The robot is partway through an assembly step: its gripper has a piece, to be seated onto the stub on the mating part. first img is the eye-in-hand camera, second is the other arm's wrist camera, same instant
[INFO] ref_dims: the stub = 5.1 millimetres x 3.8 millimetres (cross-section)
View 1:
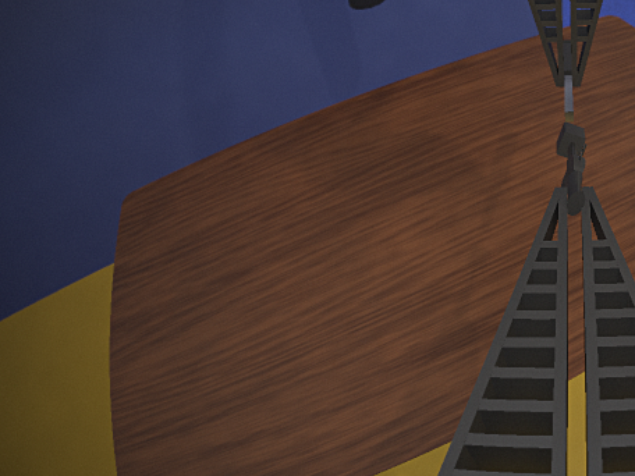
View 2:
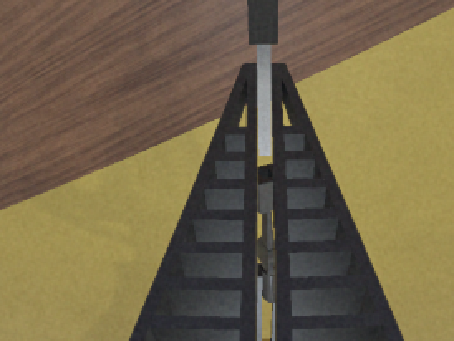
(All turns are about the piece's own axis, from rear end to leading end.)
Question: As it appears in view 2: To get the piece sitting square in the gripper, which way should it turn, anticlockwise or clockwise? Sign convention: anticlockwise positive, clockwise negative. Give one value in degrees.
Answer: -21
